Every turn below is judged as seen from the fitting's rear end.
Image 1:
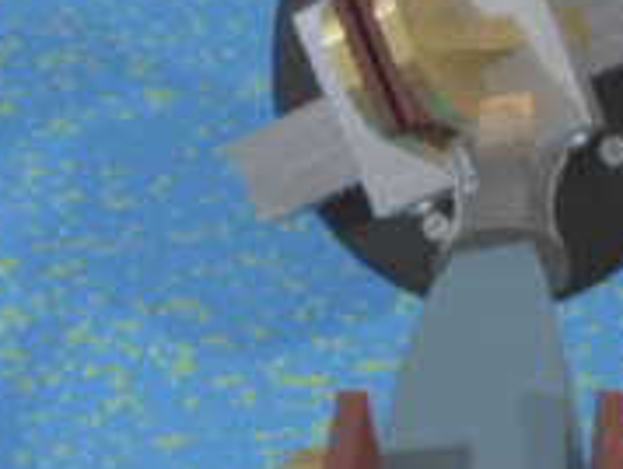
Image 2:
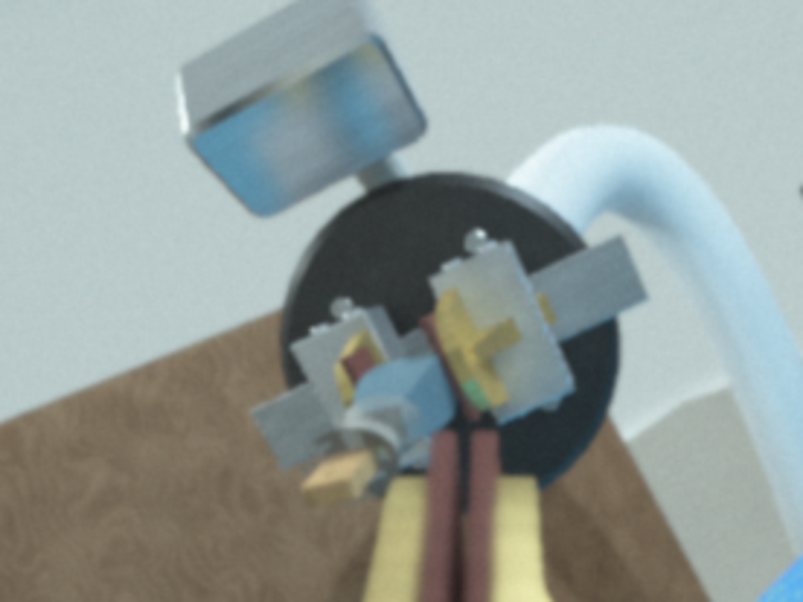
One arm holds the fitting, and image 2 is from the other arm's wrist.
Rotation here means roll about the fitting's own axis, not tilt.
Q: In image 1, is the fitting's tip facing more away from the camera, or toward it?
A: Away
